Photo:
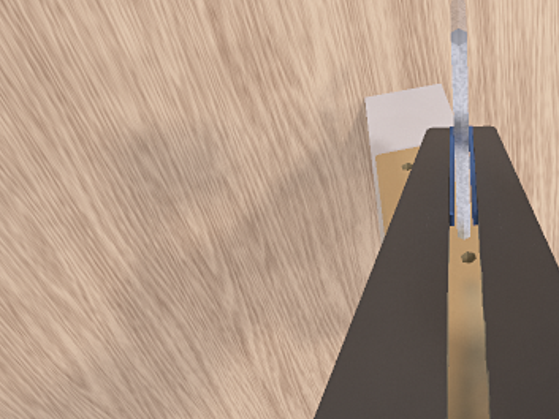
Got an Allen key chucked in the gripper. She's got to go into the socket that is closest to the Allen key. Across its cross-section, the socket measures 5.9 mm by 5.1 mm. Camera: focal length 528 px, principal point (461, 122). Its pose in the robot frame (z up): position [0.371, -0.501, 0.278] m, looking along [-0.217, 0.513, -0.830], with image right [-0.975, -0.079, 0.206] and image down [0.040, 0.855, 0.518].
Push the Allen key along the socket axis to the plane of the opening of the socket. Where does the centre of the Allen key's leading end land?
(467, 261)
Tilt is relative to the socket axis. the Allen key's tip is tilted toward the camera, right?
yes
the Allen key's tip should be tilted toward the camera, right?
no
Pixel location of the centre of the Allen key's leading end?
(463, 235)
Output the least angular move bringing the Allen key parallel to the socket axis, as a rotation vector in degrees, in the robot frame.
[-2, 0, 5]
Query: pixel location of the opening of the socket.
(468, 257)
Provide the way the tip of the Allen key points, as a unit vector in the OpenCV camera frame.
[0.02, 0.86, 0.50]
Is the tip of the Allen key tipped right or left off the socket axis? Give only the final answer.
Left
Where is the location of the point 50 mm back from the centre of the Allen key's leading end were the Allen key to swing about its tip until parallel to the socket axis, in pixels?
(447, 112)
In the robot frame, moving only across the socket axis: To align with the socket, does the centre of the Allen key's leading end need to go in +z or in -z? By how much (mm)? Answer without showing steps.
-z, 2 mm
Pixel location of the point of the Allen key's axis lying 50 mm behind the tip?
(460, 107)
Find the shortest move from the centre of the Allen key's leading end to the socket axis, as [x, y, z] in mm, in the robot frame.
[-0.8, -0.1, -1.5]
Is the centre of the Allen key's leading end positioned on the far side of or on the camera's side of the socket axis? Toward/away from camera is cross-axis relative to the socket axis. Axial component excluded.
Camera's side
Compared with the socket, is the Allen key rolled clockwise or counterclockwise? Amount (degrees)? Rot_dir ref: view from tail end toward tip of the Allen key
Hard to tell from this view: probably between 20 degrees clockwise and 15 degrees counterclockwise. A closer look or another angle would help.
